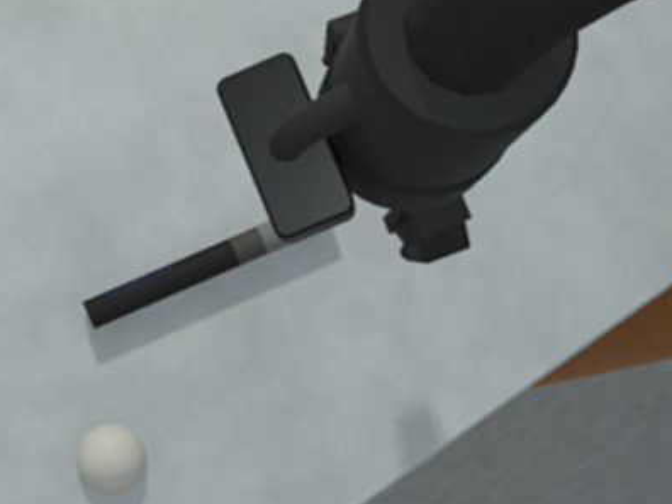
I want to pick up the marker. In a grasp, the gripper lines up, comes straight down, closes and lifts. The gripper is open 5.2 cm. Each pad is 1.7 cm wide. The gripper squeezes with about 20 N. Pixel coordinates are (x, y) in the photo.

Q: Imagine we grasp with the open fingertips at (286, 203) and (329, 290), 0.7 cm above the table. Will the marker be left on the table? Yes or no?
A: No
